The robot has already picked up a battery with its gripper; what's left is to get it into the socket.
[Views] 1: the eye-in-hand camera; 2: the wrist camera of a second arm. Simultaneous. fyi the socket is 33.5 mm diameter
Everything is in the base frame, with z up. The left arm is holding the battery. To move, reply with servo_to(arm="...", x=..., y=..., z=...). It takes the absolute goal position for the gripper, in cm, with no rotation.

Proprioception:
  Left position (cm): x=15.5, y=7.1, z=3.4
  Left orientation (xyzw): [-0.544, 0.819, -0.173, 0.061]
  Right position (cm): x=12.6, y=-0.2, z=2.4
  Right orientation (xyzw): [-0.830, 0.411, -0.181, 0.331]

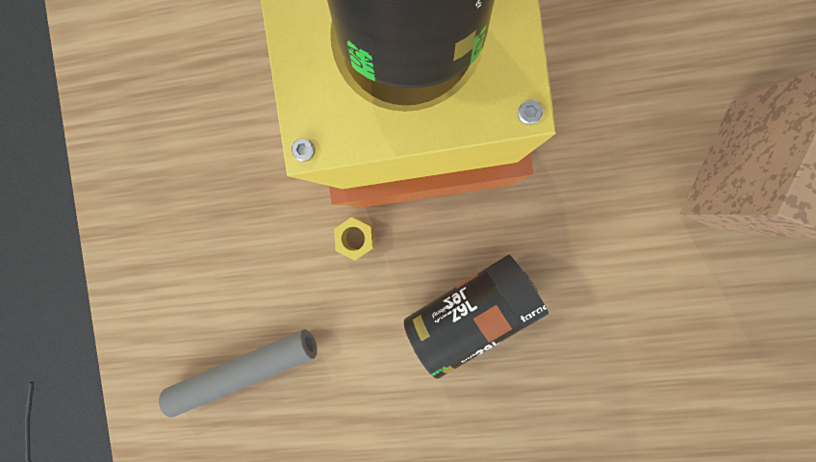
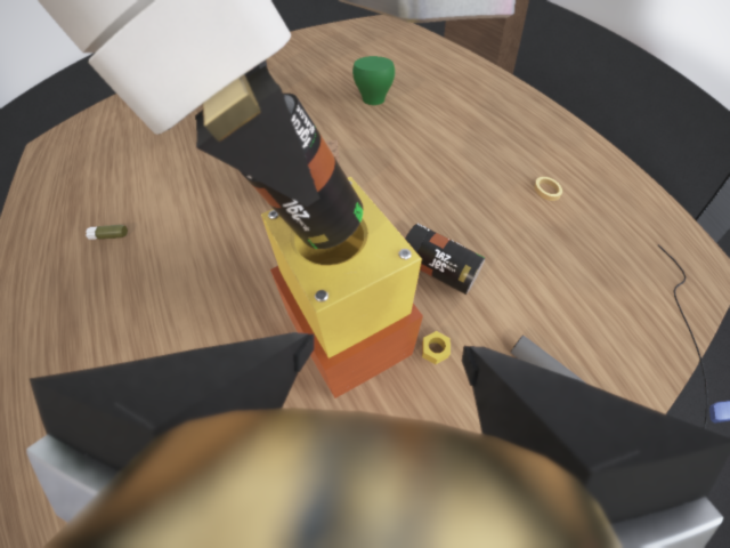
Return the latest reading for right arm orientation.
[-0.830, 0.411, -0.181, 0.331]
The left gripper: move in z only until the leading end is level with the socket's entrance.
servo_to(arm="left", x=15.5, y=7.1, z=2.6)
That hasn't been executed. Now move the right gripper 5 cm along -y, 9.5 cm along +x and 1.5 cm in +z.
servo_to(arm="right", x=22.1, y=-5.2, z=3.9)
